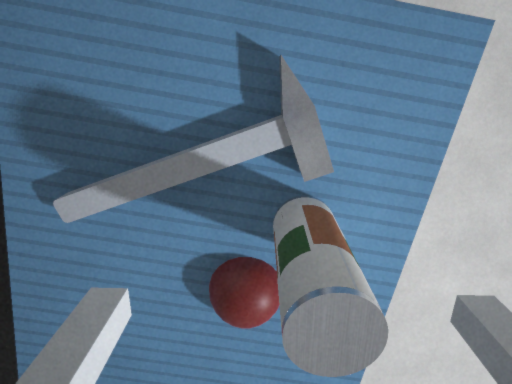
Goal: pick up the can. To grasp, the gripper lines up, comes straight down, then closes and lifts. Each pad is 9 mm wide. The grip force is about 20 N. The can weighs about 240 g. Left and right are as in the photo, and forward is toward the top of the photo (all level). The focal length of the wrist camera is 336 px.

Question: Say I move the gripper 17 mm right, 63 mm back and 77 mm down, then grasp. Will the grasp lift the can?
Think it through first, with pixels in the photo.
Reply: Open fingertips: (223, 306) and (388, 309)
Their height above the table: 111 mm
Way in: clear.
The fingers overlap it by 23 mm from their tips.
Width at the pads: 54 mm
Once gripped, the pads press on it head-on.
Weight: about 240 g
Center of mass: (314, 265), 1 mm horizontally from the middle of where it's gripped
The pads can hold that.
Answer: Yes

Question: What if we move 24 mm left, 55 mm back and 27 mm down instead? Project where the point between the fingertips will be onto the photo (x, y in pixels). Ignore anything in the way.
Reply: (224, 371)

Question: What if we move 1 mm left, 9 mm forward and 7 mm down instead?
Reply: (287, 264)

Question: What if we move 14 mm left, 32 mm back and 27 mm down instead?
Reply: (247, 327)

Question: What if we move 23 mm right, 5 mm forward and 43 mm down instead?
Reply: (339, 226)

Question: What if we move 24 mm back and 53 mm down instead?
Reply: (279, 274)
